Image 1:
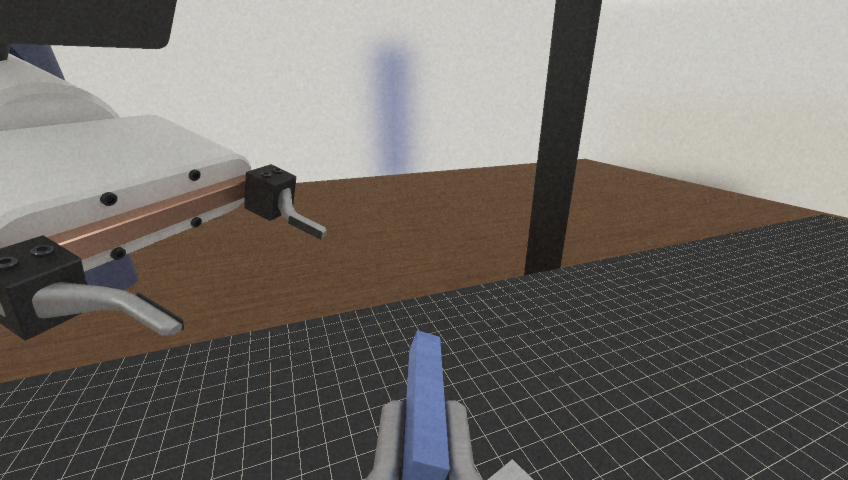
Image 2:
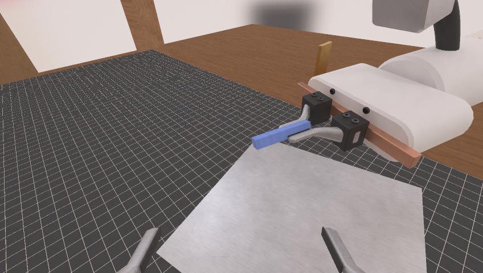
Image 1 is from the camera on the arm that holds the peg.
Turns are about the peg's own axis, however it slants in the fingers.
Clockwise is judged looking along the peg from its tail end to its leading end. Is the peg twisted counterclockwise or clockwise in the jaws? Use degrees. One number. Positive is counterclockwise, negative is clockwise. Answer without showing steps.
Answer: -19
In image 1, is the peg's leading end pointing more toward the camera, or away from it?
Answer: Away
